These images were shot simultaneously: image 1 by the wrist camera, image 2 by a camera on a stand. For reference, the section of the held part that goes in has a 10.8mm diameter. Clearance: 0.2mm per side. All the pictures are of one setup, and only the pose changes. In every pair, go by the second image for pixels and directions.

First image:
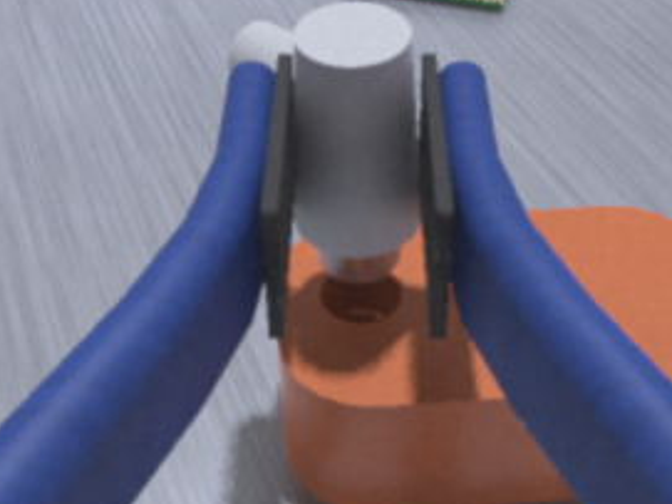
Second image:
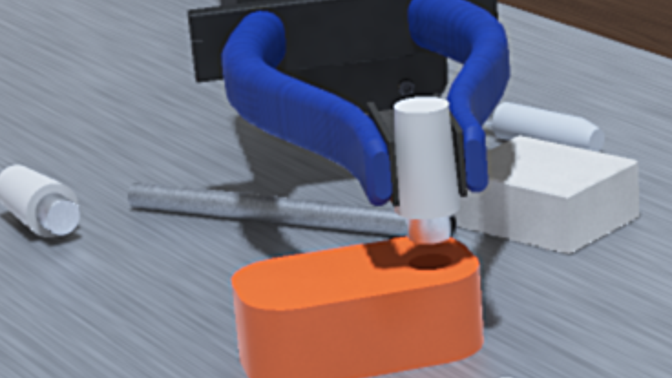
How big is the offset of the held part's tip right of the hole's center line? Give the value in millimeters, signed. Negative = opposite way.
+0.1

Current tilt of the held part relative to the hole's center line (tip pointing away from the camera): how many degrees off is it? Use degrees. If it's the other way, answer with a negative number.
-2

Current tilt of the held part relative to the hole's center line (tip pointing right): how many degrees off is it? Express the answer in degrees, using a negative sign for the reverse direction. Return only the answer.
-1

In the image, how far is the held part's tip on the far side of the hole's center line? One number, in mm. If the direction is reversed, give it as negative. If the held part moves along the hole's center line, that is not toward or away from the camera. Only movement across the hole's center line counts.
-0.1
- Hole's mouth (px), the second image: x=430, y=262
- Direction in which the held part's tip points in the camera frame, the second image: [0.05, 0.93, 0.36]
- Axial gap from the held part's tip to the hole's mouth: 6.8 mm

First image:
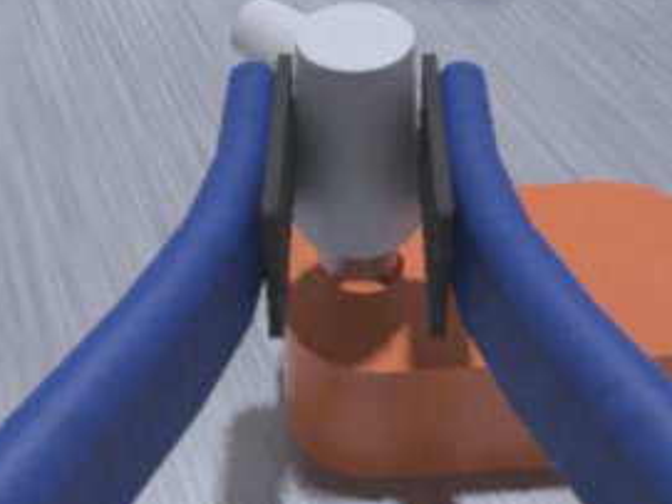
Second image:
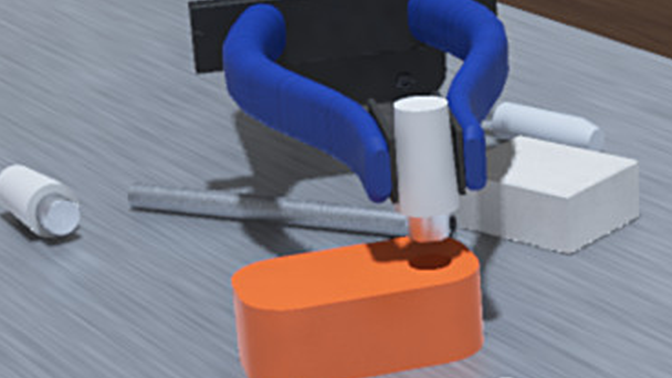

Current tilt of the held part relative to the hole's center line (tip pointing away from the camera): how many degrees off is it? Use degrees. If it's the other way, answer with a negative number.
-3

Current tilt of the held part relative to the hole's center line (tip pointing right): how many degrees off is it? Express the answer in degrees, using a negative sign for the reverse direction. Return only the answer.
0

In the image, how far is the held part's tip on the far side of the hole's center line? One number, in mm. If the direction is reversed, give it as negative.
+4.1
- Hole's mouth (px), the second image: x=430, y=262
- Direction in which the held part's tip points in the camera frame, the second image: [0.06, 0.94, 0.35]
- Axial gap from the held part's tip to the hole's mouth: 5.7 mm

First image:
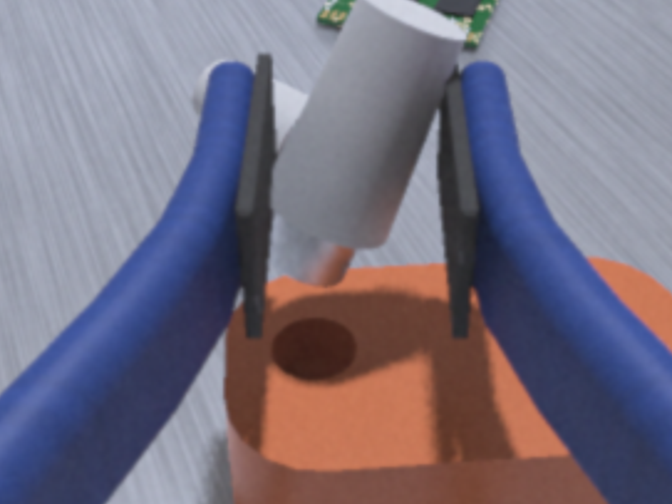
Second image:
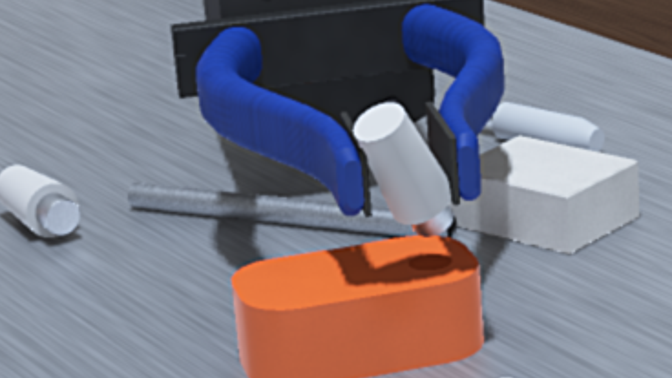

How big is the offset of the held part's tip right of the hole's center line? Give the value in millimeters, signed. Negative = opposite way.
+1.7

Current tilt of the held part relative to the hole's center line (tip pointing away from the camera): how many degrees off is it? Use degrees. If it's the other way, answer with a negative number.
+19

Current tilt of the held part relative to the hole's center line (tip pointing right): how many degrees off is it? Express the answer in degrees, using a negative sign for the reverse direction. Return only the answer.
+20

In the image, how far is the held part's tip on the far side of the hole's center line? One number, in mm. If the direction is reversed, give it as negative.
-2.8
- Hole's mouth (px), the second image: x=430, y=262
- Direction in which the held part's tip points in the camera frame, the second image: [0.39, 0.68, 0.63]
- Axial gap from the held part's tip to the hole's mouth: 11.7 mm

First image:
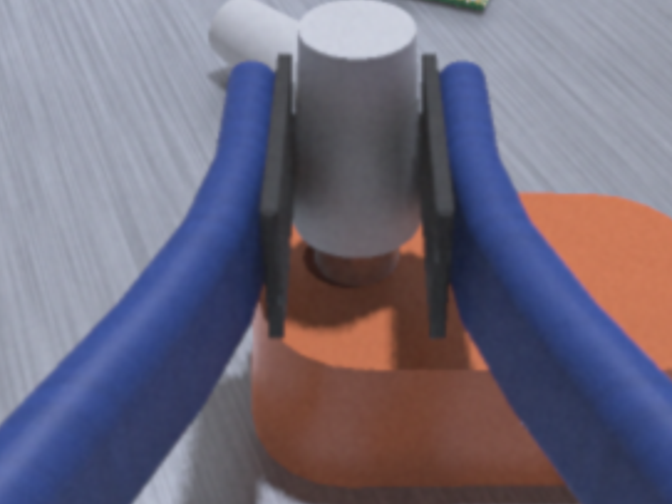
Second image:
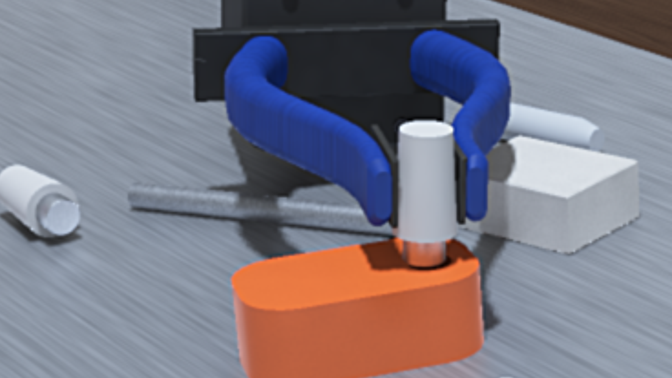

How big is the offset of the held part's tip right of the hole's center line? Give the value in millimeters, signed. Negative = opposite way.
-1.5

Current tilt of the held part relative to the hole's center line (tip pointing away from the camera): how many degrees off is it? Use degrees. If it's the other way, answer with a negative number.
-2

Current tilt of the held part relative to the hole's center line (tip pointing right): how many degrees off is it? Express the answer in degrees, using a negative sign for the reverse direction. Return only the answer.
-5

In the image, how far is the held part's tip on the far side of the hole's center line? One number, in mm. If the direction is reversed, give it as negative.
+0.3
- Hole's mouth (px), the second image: x=430, y=262
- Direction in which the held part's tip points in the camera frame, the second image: [-0.02, 0.93, 0.37]
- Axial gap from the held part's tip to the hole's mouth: 0.6 mm

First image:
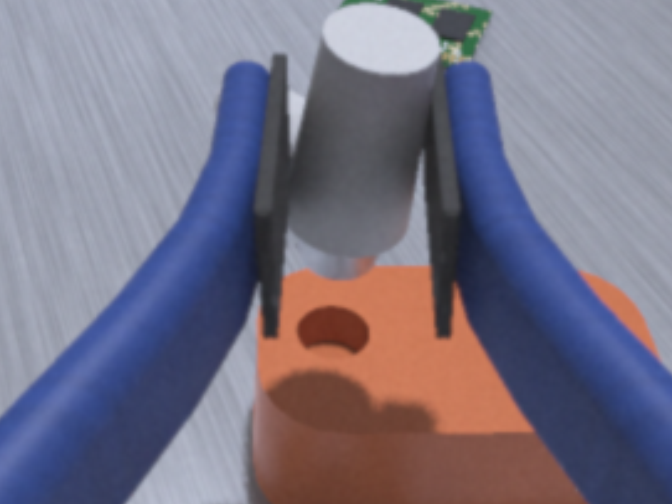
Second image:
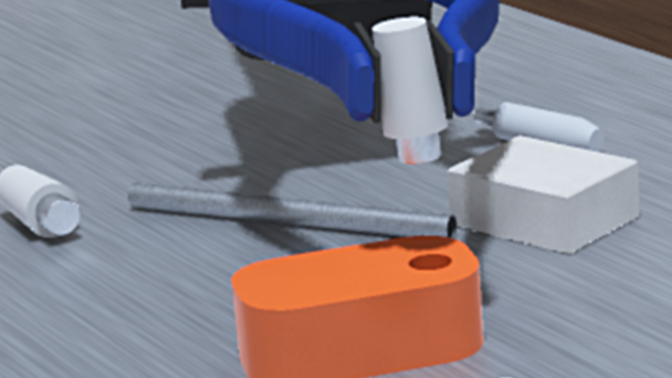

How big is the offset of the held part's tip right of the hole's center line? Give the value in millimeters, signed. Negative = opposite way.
-0.6

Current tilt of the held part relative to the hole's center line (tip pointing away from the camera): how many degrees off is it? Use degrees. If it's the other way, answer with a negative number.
-4

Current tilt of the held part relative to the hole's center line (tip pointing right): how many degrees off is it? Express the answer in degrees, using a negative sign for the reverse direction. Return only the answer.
+5

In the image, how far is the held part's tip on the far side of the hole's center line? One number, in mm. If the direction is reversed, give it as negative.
+9.7
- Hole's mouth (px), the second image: x=430, y=262
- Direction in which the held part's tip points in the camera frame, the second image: [0.15, 0.93, 0.33]
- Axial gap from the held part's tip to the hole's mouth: 24.4 mm

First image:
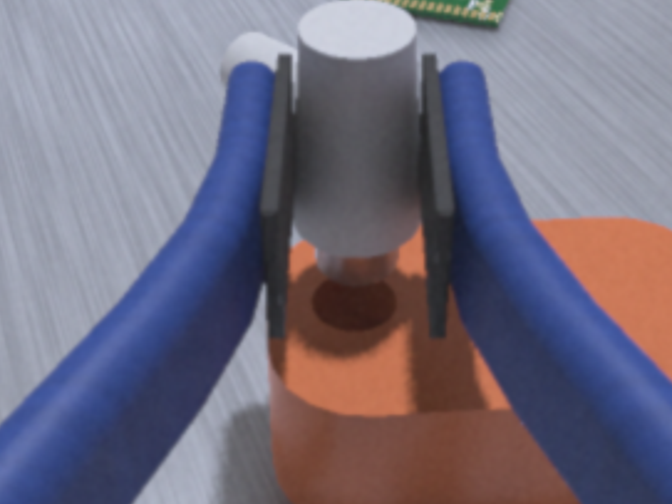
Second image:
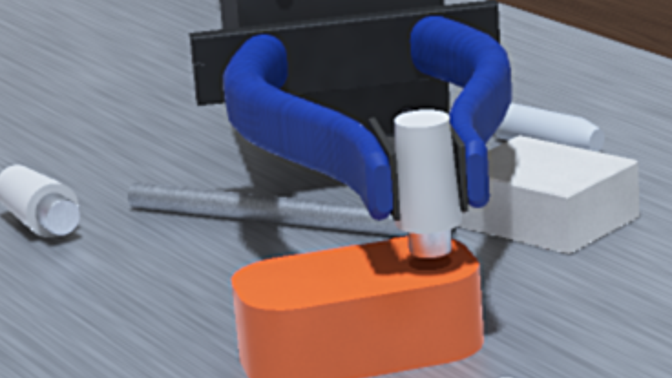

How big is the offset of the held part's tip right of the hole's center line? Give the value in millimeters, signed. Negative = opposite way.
+0.2

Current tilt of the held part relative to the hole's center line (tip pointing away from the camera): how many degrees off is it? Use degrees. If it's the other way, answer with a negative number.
-1

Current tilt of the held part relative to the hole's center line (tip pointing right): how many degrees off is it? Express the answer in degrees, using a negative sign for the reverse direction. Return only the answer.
0

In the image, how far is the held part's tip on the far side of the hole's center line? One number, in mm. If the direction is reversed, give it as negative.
-3.2
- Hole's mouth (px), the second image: x=430, y=262
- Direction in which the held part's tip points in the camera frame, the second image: [0.06, 0.92, 0.38]
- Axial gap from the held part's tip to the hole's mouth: 4.4 mm
